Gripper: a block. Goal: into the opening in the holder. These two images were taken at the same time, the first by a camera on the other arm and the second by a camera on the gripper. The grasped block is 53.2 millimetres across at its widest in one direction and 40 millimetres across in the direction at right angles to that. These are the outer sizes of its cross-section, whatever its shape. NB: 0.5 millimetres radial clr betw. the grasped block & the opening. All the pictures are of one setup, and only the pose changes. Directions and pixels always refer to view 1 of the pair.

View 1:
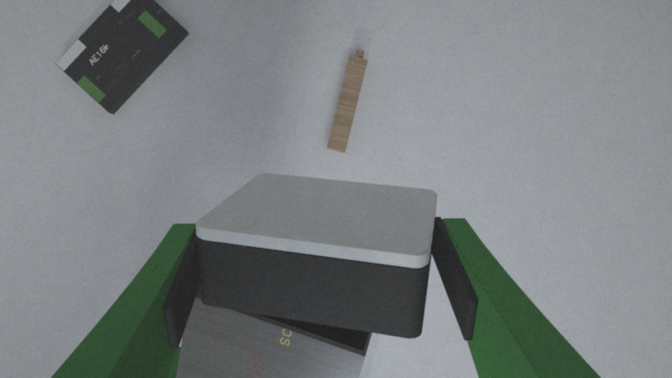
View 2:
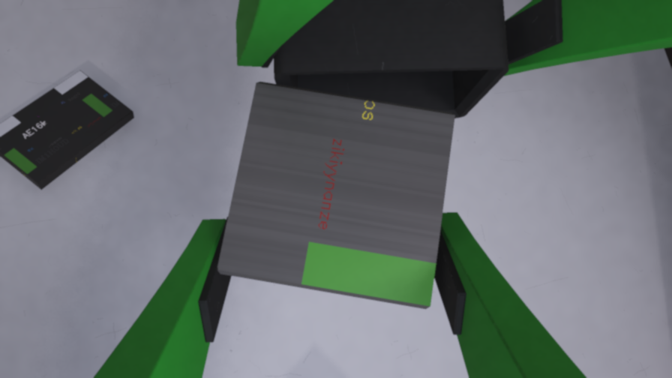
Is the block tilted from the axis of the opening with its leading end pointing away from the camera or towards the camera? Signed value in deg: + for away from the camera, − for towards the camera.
0.0

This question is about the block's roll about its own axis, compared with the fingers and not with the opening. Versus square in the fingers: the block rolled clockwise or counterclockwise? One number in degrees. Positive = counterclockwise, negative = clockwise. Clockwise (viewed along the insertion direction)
-0.3
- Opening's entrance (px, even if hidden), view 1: (325, 277)
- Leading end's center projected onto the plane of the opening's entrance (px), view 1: (296, 272)

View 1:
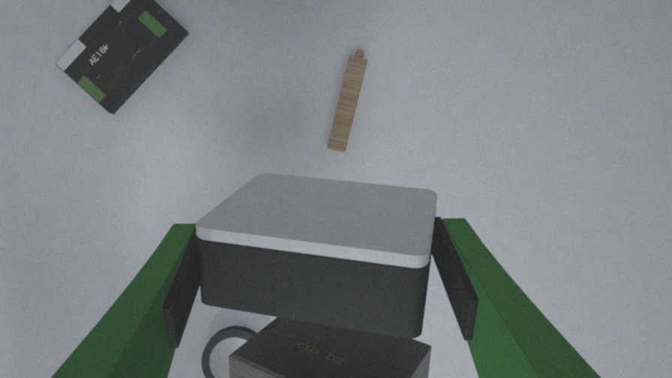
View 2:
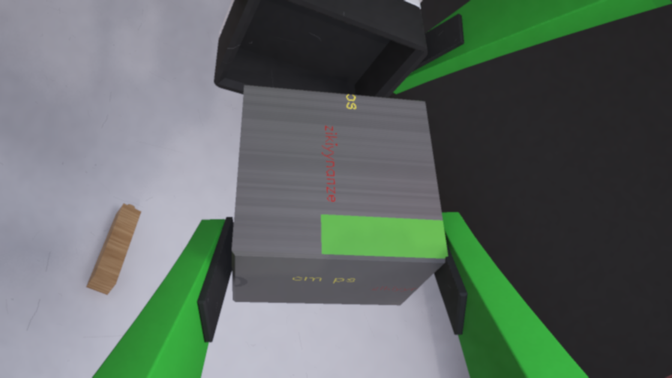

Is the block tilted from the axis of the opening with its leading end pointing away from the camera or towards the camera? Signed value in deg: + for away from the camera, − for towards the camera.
0.0

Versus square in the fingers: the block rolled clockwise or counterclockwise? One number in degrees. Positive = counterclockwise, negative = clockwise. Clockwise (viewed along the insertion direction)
-10.2
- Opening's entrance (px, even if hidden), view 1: (325, 277)
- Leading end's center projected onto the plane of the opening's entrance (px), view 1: (334, 278)

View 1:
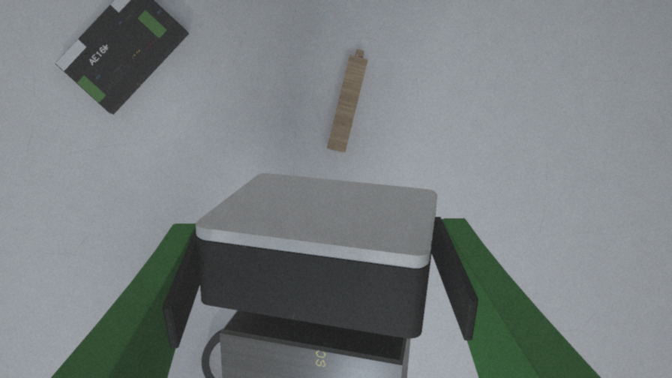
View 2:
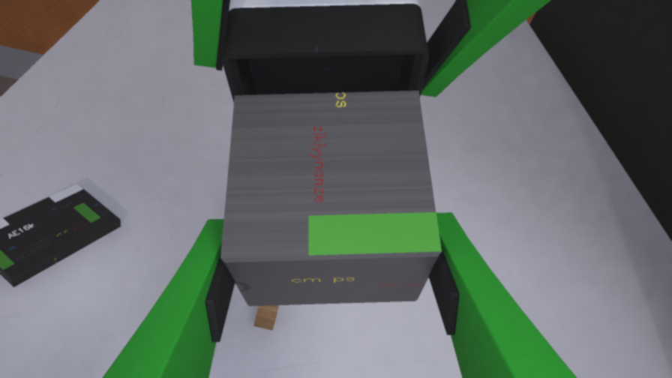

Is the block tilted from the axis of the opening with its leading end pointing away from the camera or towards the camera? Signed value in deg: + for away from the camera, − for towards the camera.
0.0

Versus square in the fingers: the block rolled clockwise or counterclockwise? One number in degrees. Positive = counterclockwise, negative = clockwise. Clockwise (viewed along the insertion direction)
0.0
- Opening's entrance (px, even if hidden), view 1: (325, 277)
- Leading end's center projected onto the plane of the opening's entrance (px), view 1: (325, 277)

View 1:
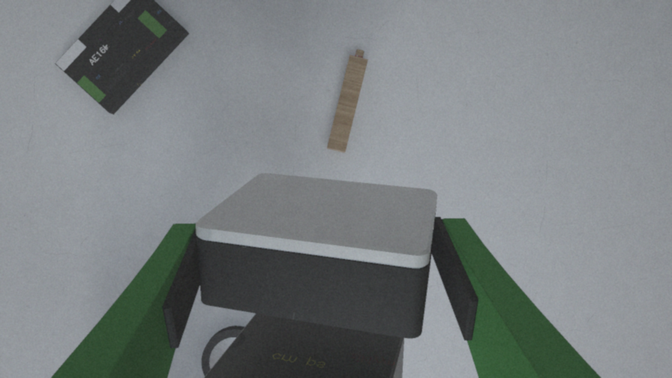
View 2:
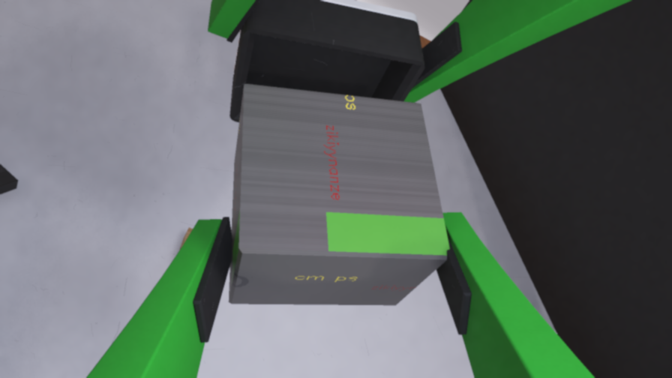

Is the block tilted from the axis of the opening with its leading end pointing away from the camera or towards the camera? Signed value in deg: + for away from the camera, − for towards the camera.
1.7

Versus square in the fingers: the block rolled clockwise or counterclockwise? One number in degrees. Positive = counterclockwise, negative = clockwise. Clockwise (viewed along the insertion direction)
-14.1
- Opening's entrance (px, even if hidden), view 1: (325, 277)
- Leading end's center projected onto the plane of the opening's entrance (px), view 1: (310, 288)
